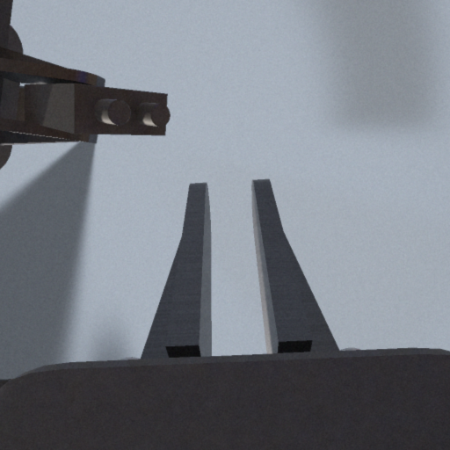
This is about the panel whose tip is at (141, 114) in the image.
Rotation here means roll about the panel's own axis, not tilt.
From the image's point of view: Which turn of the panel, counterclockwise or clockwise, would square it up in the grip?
Clockwise
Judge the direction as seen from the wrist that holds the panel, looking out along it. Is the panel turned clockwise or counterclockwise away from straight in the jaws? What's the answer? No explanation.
Clockwise
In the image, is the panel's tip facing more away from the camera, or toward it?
Toward
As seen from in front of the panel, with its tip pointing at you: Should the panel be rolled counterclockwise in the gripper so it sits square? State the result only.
No
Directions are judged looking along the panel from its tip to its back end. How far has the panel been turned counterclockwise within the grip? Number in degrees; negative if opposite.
+8
